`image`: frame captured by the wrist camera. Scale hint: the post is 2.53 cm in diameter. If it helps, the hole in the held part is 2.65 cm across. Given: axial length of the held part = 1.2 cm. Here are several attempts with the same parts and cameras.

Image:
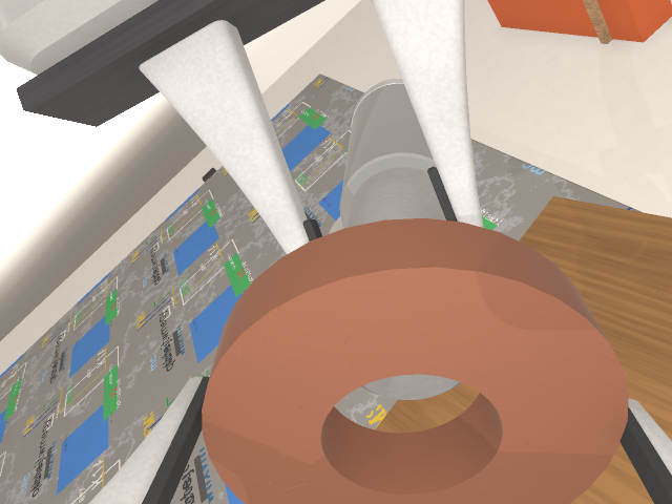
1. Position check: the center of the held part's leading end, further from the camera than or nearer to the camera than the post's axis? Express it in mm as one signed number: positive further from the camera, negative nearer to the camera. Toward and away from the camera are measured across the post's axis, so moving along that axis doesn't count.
2
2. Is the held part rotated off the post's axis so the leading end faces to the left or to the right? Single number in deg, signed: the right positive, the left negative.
-3.6

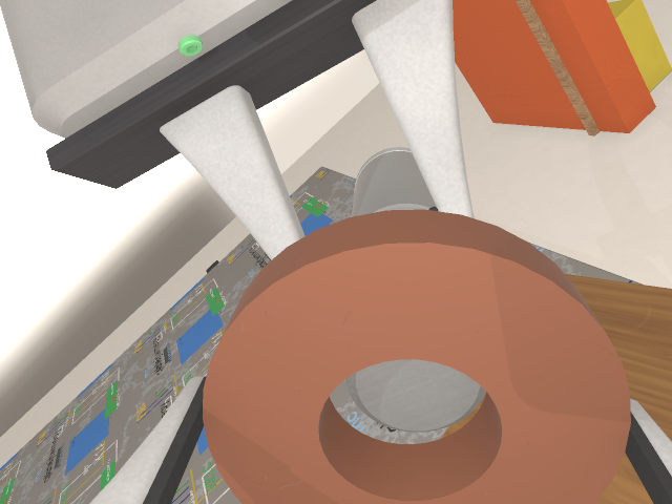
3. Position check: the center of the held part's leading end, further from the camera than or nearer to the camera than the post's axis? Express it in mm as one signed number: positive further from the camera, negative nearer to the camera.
-2
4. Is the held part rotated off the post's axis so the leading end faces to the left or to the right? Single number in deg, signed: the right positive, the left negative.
0.6

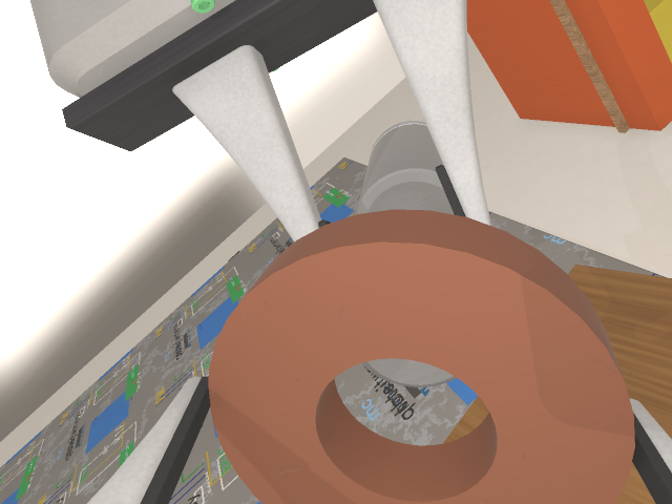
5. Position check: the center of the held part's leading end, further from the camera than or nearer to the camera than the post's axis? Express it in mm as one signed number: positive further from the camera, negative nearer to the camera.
5
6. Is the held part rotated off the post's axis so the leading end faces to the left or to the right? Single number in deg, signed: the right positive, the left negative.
6.6

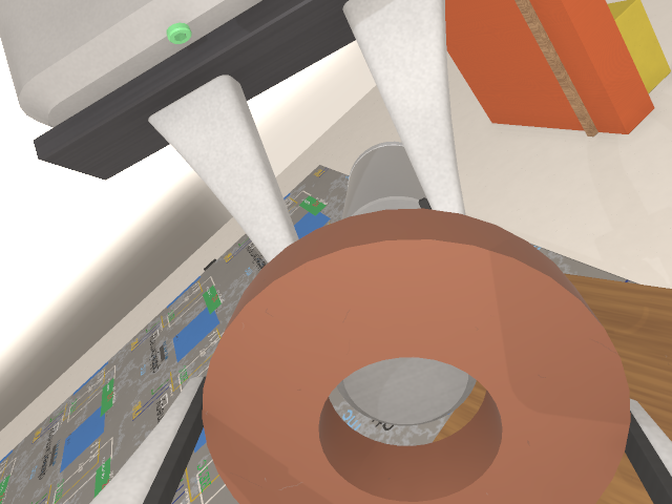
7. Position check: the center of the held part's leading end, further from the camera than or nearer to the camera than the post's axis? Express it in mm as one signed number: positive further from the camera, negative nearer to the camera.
0
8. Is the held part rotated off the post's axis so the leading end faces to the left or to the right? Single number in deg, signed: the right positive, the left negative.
0.0

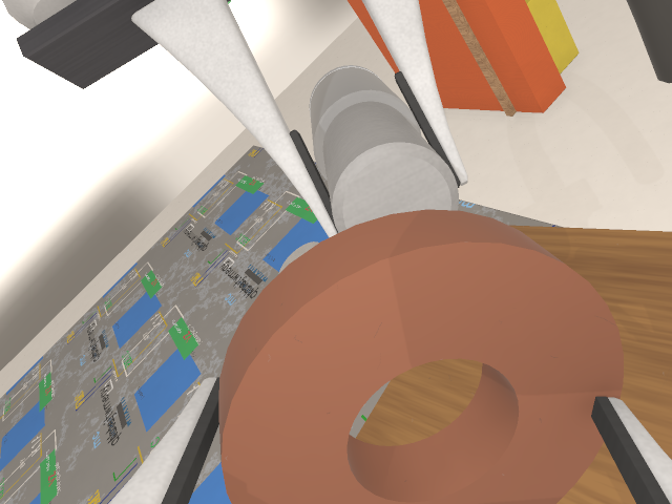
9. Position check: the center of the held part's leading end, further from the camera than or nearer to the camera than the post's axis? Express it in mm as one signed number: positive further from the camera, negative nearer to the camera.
19
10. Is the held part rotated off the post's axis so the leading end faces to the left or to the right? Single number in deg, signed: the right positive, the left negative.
-8.5

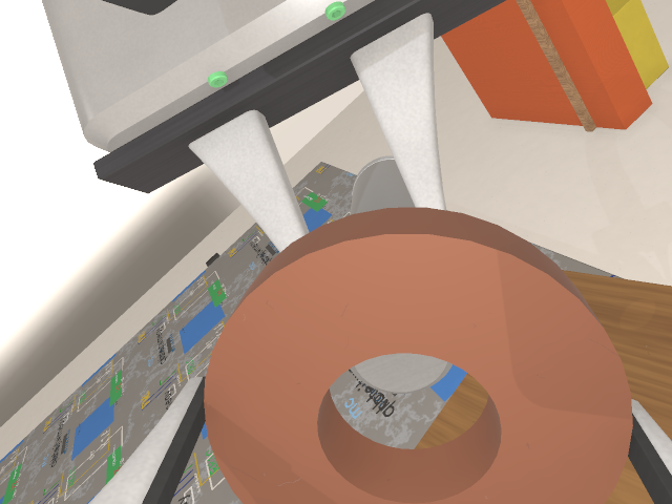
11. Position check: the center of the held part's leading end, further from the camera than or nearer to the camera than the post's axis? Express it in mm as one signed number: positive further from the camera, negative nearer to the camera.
-12
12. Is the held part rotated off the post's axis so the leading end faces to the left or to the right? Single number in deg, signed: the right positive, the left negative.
2.7

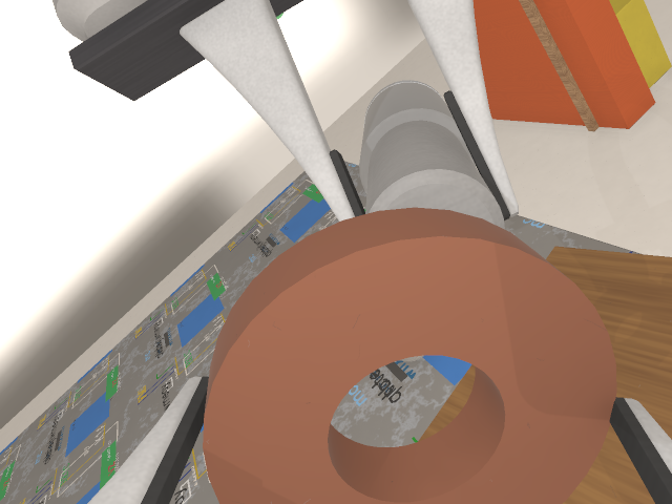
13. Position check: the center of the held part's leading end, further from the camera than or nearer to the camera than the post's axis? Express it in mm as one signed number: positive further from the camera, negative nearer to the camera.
18
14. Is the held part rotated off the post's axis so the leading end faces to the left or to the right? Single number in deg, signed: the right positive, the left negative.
-11.9

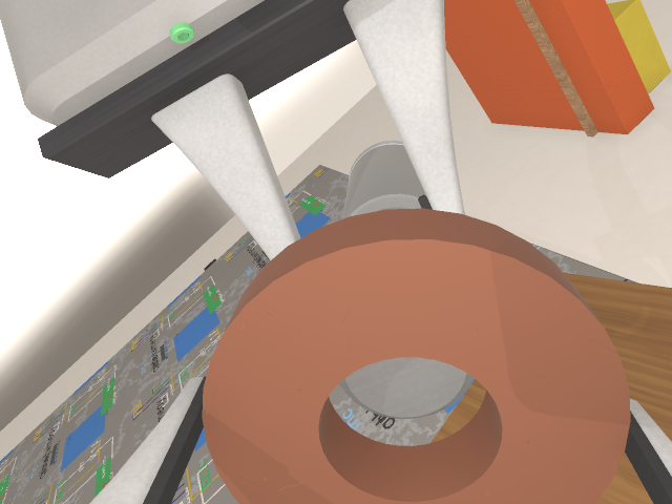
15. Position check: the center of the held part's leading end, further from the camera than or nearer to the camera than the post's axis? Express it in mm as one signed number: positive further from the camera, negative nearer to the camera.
0
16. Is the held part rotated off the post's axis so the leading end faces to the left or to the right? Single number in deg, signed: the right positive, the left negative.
0.0
